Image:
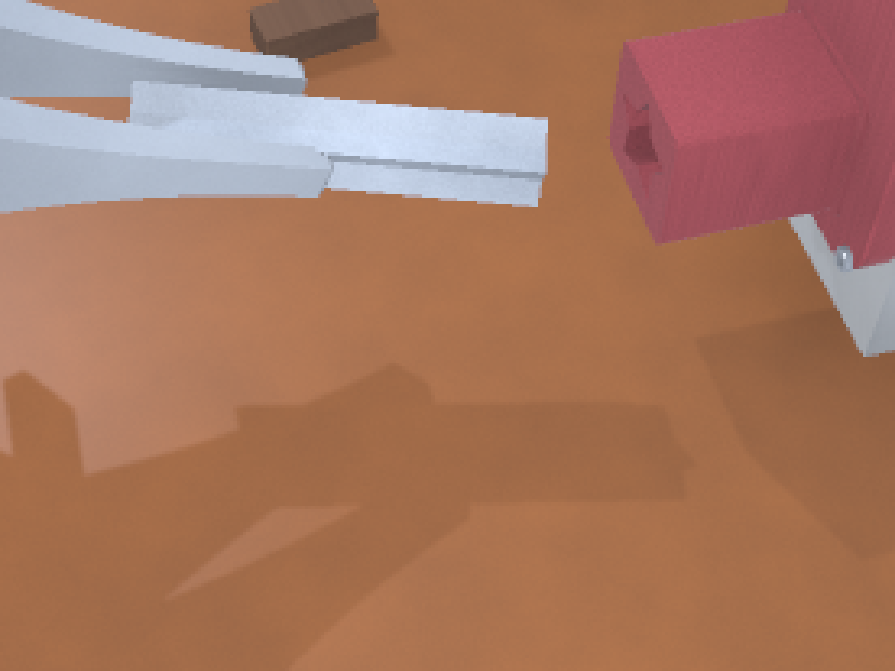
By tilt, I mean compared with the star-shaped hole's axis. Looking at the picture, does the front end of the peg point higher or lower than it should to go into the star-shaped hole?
lower
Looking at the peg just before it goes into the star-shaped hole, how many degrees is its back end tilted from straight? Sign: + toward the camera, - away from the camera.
-8°
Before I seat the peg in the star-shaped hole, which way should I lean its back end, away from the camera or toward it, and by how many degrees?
Toward the camera, by 8 degrees.
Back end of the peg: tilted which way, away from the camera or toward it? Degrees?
Away from the camera, 8°
